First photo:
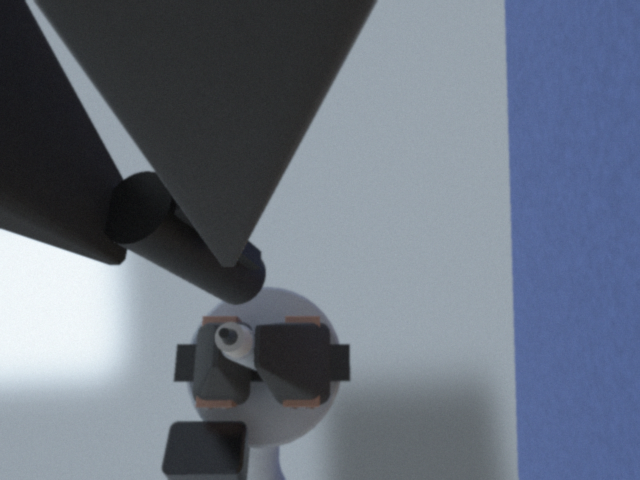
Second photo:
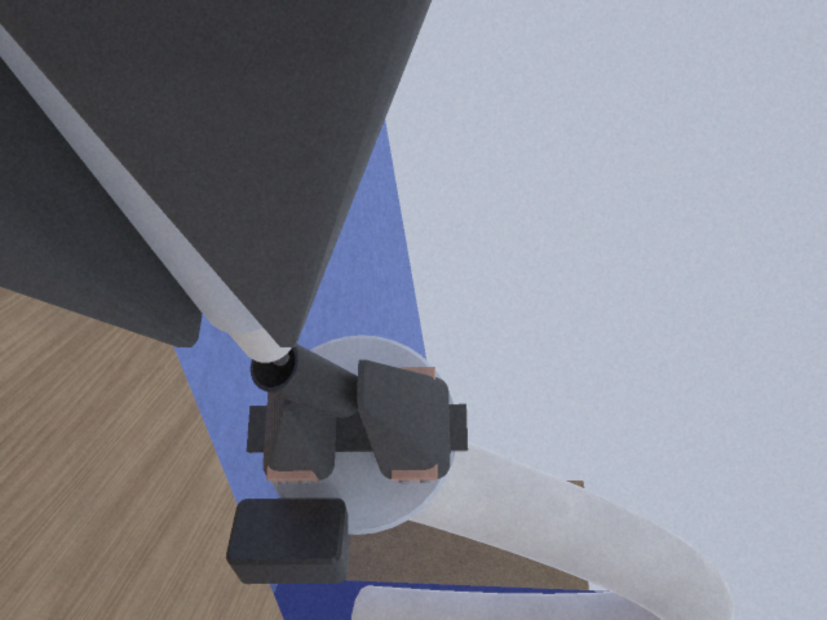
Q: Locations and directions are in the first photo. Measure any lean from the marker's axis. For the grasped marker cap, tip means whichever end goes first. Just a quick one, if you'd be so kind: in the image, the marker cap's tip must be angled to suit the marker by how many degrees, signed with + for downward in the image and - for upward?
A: -4.8°

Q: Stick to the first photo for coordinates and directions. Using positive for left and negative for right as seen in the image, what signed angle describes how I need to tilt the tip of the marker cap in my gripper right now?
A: 18.5°

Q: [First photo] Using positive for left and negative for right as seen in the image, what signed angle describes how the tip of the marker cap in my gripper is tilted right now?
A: -18.5°

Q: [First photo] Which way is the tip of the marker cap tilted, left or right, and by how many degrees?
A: Right, 18.5 degrees

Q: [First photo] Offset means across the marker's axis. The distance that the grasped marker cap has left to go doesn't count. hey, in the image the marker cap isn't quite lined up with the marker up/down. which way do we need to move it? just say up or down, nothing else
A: down

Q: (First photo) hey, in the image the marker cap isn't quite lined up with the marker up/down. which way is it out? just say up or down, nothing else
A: up

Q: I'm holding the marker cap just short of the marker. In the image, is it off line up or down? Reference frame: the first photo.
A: up

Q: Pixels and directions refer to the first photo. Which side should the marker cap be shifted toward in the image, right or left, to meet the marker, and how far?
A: Left, 8.3 mm

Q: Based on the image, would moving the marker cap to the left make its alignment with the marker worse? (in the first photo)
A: No

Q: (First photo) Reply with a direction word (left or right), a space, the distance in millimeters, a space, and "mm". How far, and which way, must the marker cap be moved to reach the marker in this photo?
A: left 8.3 mm
